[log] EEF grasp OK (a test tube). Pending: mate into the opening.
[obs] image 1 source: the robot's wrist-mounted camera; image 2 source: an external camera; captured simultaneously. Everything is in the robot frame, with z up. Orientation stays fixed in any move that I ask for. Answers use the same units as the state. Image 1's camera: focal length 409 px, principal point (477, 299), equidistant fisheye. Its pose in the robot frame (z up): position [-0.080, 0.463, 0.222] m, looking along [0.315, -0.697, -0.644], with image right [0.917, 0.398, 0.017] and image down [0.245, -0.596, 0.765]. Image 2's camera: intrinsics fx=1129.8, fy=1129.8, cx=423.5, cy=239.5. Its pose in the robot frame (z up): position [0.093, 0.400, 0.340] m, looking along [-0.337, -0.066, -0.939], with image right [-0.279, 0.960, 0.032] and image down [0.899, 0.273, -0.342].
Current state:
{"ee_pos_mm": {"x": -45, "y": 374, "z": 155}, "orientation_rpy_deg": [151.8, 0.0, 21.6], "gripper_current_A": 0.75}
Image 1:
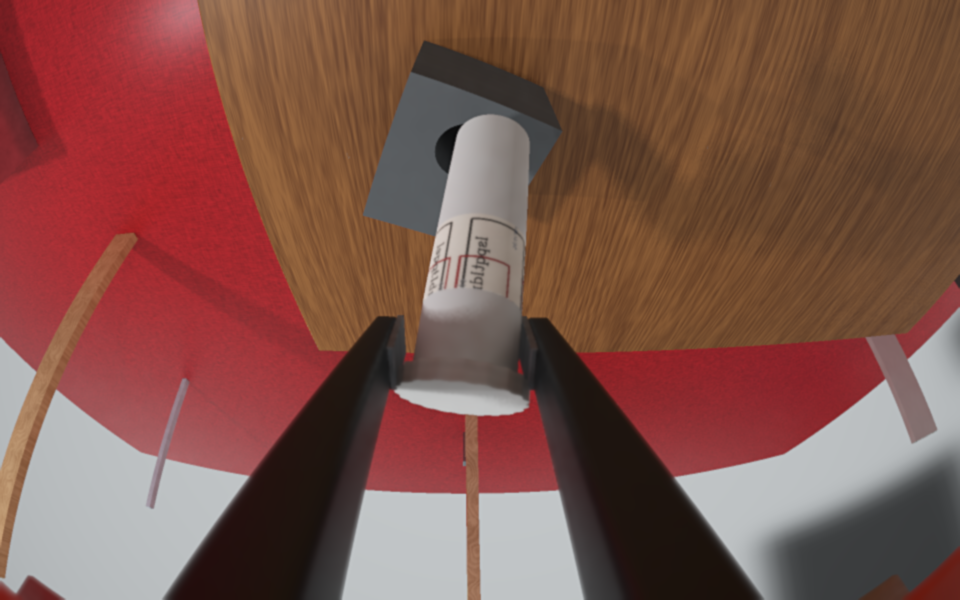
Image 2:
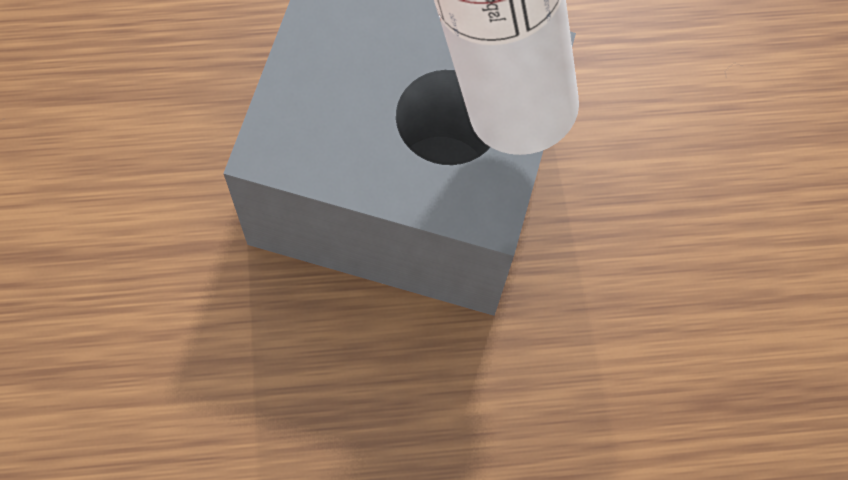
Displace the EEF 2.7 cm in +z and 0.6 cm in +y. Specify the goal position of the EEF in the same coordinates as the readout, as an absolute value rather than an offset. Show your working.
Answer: Now at {"x": -45, "y": 374, "z": 155}
Move by {"x": 0, "y": 6, "z": 27}
x: -45 + 0 = -45
y: 374 + 6 = 380
z: 155 + 27 = 182
=> {"x": -45, "y": 380, "z": 182}
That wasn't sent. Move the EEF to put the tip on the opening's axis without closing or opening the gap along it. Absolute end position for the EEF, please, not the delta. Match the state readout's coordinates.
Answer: {"x": -48, "y": 354, "z": 155}
